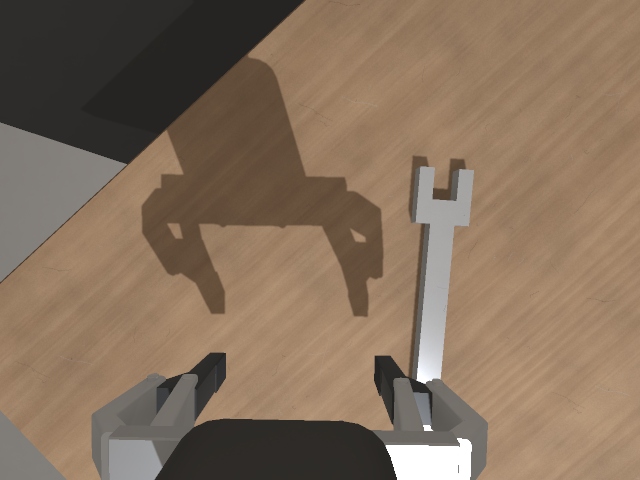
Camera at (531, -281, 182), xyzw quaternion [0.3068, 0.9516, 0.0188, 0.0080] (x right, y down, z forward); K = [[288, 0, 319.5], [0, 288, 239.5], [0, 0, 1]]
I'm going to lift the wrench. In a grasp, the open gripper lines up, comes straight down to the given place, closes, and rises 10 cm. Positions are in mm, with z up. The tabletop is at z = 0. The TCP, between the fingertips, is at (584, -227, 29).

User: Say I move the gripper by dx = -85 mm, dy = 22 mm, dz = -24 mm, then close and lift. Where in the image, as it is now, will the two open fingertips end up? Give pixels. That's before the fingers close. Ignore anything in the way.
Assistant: (369, 296) and (499, 298)

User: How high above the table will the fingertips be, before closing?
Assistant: 5 mm

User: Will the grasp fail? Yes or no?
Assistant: No
